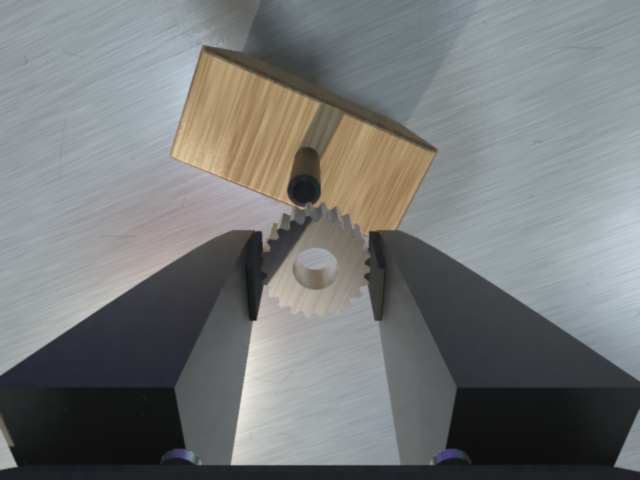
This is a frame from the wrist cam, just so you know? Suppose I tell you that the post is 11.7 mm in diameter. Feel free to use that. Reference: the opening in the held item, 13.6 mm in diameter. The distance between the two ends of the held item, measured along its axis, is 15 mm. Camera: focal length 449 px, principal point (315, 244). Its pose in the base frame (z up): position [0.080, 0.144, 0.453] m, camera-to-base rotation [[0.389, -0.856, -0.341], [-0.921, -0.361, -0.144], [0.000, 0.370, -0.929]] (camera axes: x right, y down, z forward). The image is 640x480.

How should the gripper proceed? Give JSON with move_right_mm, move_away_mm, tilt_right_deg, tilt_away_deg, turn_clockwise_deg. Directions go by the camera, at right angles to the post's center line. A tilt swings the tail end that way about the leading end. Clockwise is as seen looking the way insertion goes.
{"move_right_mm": -4.6, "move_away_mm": -16.4, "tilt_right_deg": 0, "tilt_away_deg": 1, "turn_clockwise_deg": 0}
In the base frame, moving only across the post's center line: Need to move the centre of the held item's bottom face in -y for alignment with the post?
no
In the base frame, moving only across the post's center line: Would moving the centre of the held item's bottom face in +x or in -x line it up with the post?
+x
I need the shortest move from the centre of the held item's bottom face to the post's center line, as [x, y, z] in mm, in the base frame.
[13.8, 10.1, 0.0]
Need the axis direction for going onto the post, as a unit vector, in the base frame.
[0.00, 0.00, -1.00]
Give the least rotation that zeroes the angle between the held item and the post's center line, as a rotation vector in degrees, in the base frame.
[1, -1, 0]
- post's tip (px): (304, 192)
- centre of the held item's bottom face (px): (315, 250)
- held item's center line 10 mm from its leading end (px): (315, 262)
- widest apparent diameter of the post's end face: 23 px
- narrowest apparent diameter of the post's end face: 23 px
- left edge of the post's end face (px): (292, 191)
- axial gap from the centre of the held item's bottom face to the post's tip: 11 mm
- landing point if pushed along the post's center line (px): (315, 238)
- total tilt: 1 degree
